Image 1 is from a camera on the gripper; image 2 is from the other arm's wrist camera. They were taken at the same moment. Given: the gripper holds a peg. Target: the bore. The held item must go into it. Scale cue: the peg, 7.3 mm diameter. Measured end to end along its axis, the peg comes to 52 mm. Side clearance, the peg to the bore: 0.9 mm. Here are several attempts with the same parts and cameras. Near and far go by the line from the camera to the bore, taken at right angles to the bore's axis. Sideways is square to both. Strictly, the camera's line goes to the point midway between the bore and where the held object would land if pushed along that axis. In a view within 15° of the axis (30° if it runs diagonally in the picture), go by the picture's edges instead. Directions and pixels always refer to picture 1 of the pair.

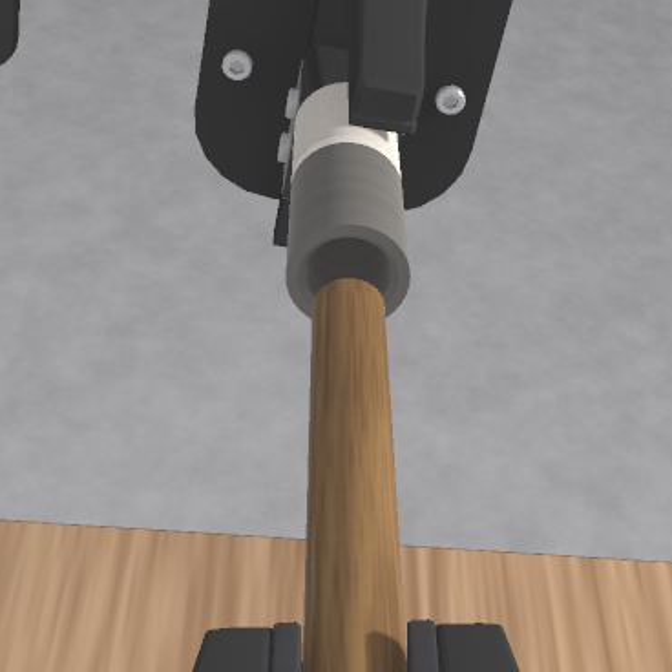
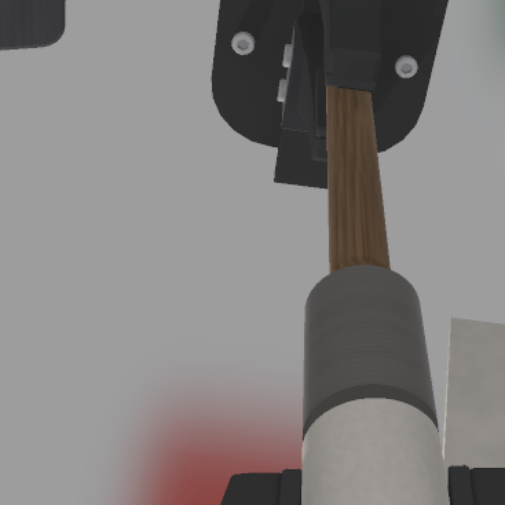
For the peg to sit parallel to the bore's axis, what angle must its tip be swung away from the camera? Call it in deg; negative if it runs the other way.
0
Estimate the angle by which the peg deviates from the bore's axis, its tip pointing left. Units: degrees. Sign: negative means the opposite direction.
0
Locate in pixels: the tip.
(348, 308)
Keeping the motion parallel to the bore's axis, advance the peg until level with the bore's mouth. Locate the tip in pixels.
(348, 277)

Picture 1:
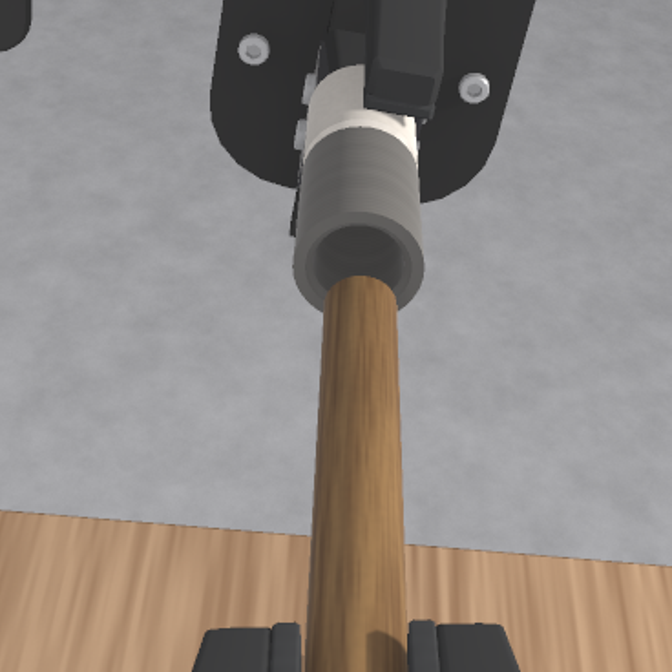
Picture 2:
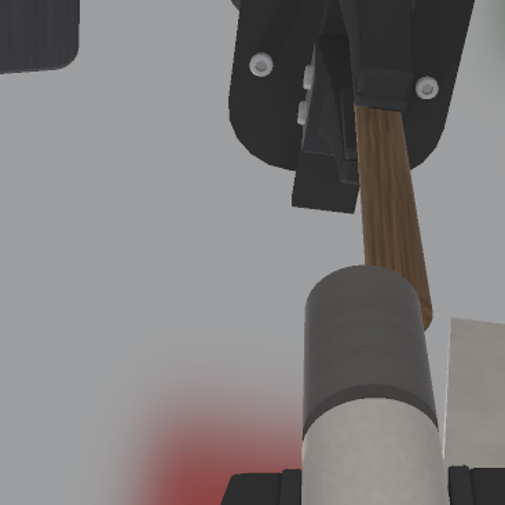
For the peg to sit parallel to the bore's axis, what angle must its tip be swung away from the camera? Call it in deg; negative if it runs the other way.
0
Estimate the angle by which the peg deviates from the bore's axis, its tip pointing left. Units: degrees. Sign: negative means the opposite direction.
0
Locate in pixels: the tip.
(360, 306)
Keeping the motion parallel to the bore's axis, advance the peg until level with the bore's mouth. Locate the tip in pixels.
(360, 305)

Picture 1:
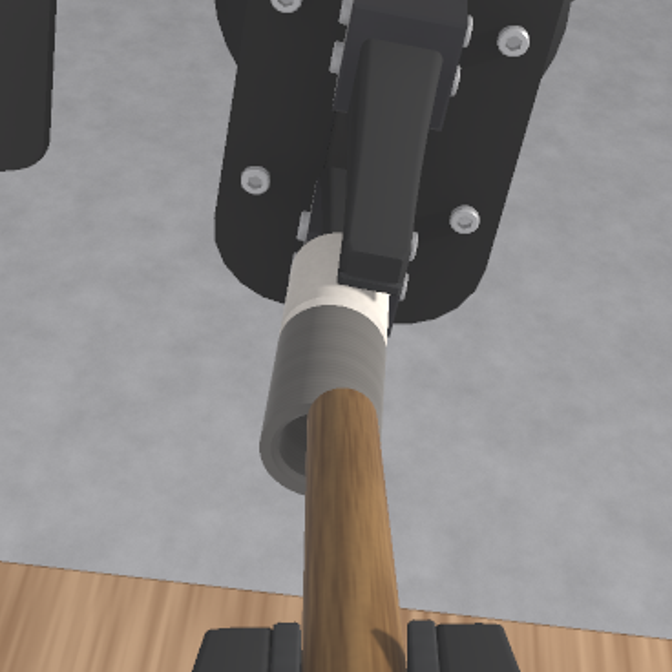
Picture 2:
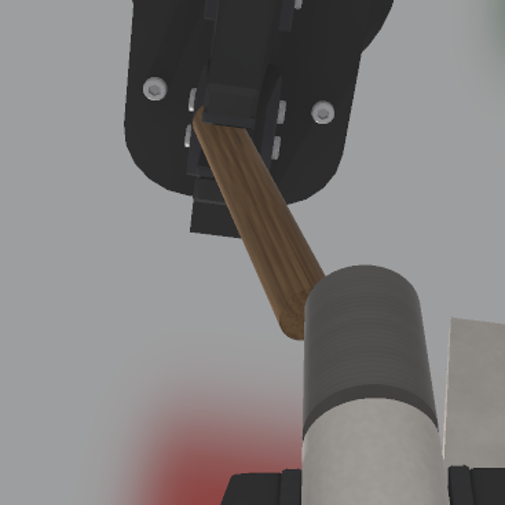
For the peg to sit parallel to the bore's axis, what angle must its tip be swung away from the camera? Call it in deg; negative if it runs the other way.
-17
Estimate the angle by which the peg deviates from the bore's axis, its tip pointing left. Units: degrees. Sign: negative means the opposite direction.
3
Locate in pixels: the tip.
(342, 421)
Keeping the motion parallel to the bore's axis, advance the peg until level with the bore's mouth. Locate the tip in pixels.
(343, 410)

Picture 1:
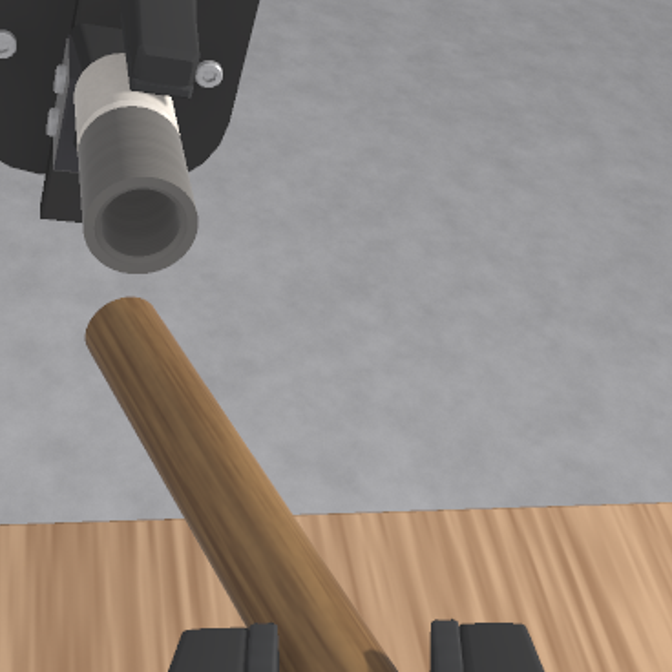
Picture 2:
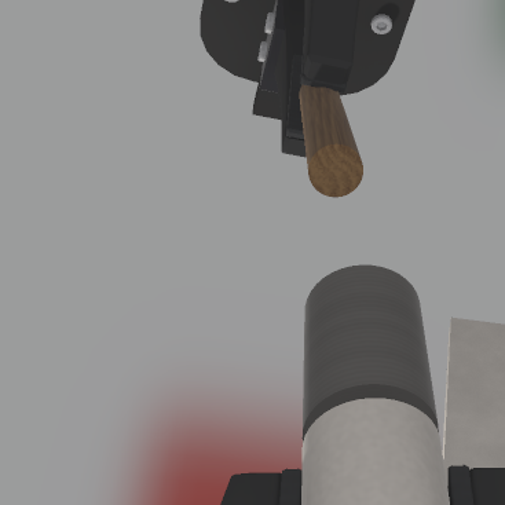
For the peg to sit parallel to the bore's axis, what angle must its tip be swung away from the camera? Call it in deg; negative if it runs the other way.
1
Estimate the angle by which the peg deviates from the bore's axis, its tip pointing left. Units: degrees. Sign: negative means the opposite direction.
16
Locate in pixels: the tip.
(121, 329)
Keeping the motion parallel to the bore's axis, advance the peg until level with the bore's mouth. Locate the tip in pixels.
(108, 204)

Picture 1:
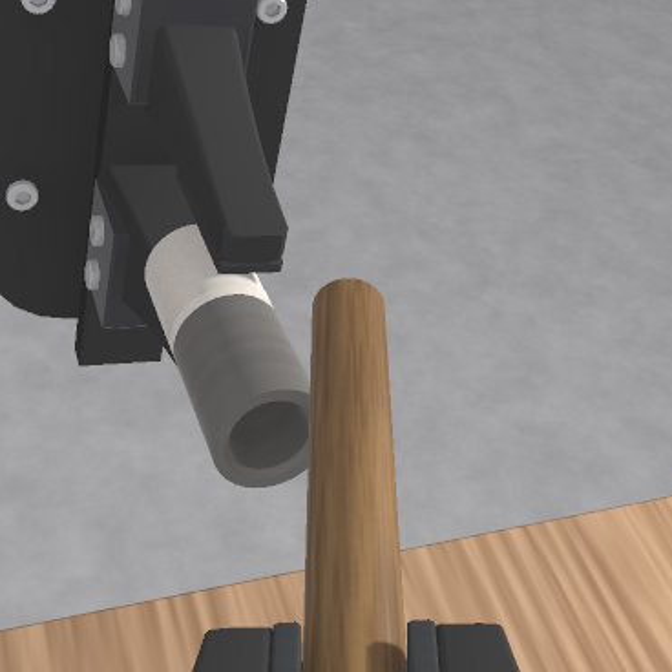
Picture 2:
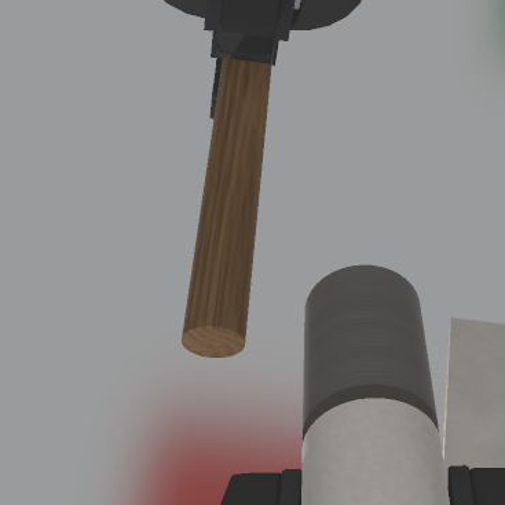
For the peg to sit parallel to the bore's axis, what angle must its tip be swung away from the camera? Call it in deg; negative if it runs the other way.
-8
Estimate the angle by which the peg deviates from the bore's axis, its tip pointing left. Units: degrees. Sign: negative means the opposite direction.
-18
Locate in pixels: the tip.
(348, 308)
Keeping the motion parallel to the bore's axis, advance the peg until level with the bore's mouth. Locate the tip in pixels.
(343, 299)

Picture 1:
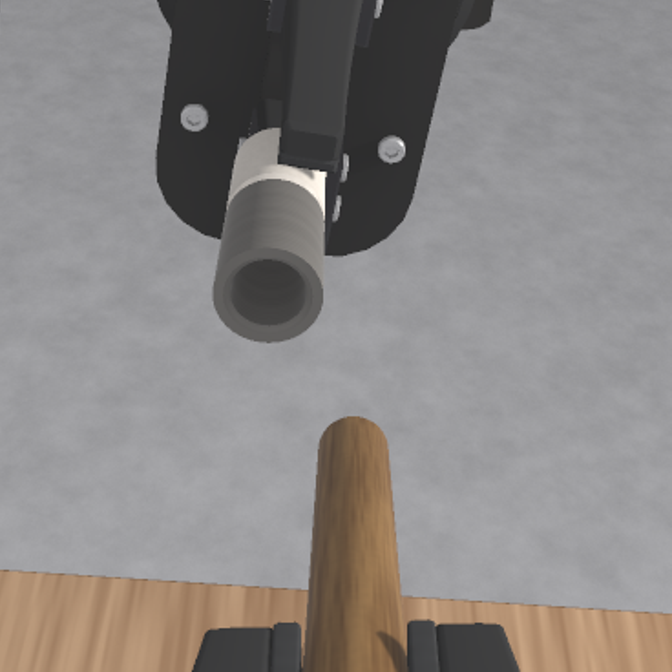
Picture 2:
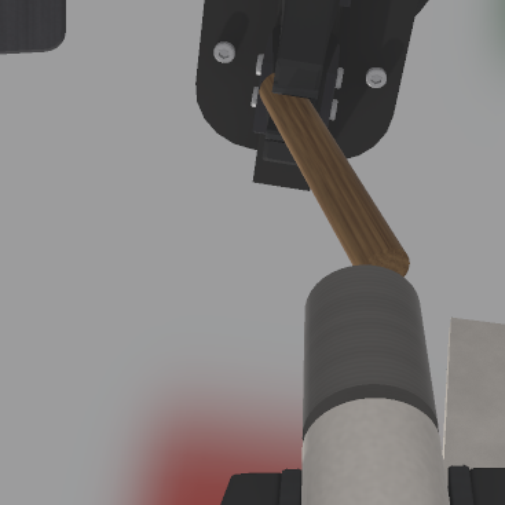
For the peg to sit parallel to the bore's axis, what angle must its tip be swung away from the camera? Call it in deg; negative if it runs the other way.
-18
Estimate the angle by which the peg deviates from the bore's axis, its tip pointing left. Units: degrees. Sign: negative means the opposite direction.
-1
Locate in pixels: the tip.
(353, 450)
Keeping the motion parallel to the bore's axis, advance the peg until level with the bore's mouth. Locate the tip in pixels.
(351, 336)
